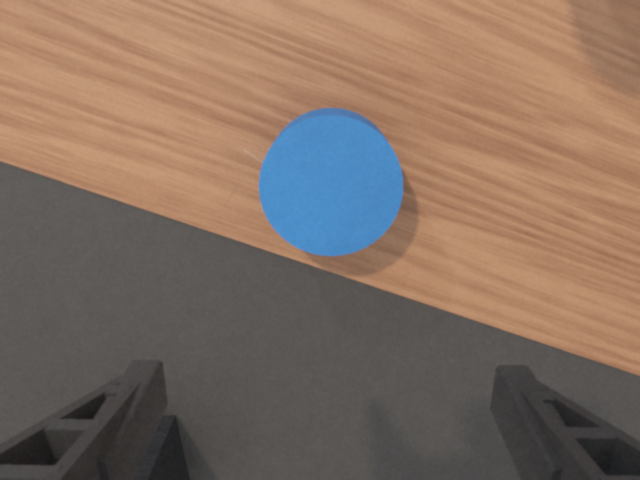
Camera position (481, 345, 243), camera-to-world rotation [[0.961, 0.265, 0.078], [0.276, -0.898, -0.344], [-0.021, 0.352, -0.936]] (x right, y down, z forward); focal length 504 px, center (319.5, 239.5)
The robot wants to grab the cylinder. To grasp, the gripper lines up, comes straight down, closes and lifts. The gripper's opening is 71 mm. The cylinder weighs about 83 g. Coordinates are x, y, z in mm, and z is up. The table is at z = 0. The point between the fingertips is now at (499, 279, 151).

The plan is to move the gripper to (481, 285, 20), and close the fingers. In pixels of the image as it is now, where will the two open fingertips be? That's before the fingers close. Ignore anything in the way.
(217, 184) and (373, 185)

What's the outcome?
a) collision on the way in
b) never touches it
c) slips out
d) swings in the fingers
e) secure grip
a
